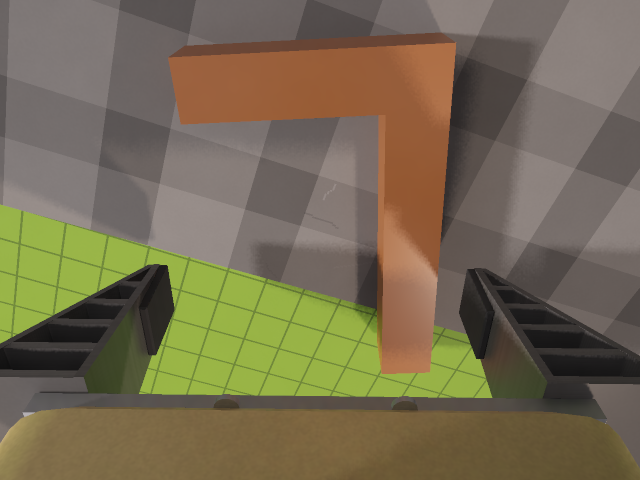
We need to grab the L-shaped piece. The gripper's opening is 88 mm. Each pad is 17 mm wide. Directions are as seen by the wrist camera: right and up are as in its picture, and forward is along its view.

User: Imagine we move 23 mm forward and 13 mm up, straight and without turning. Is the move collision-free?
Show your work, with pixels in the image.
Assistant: Path of the gripper's tip: (317, 289) to (317, 244)
Height above the table: 20 mm to -7 mm
After 21 mm, a finger hits the table at (456, 235).
Answer: No
